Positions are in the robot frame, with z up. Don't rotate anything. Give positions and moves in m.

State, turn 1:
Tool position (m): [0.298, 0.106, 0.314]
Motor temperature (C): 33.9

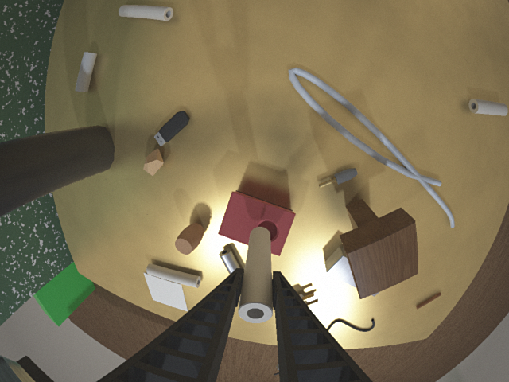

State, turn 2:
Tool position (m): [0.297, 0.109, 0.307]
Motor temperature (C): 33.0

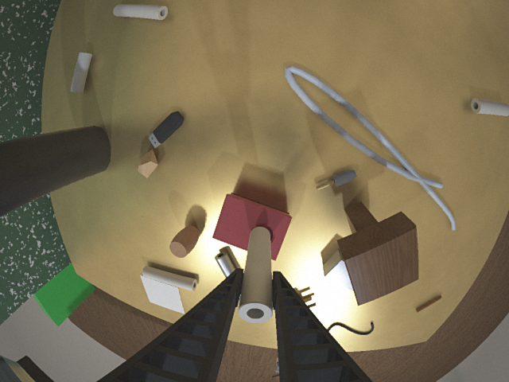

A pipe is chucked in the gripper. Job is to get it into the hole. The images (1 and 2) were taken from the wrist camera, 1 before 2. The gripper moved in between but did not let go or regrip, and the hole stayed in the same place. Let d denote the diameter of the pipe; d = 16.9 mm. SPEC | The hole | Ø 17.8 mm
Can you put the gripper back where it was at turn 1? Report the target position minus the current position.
[0.001, -0.003, 0.007]
